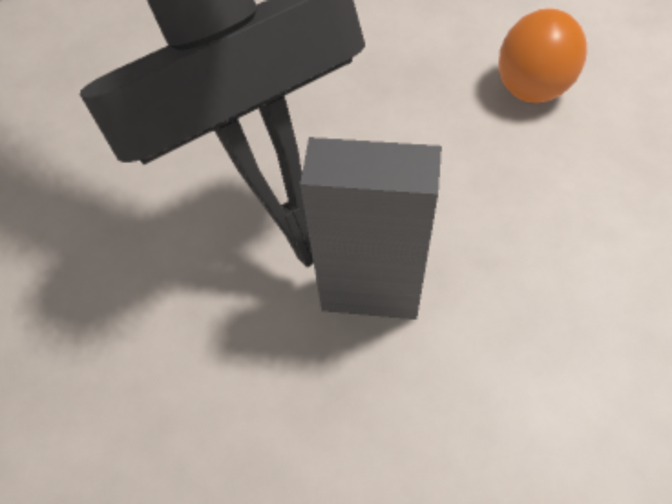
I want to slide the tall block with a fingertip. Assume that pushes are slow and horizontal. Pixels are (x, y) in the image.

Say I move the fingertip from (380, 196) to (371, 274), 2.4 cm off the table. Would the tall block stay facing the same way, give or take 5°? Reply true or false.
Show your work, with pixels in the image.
In the image, it goes mostly down.
The center of mass is at (371, 242). Projected to the push's height, it's at (371, 278).
The push's line passes through the center of mass.
Pushing down, through the center of mass, slides it with almost no turn.
Answer: true
